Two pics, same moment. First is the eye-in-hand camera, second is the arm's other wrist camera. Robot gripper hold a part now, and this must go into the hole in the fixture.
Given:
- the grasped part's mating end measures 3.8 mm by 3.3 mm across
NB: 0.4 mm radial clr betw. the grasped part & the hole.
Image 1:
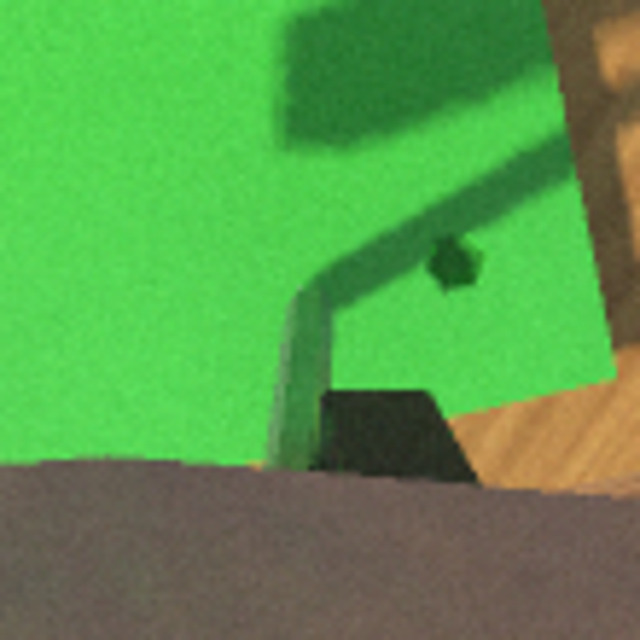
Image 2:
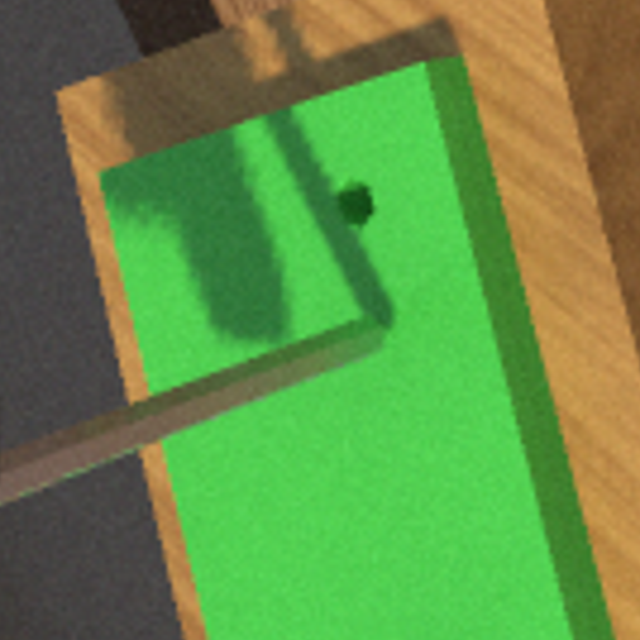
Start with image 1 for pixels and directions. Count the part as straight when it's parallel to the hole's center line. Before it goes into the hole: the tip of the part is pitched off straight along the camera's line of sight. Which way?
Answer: Away from the lens
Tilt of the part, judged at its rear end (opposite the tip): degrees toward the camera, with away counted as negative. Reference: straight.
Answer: 4°
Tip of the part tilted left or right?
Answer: Right
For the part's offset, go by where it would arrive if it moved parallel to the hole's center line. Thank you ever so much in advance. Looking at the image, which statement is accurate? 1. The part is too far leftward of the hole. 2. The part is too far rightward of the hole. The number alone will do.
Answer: 1
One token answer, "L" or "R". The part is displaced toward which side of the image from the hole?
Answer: L
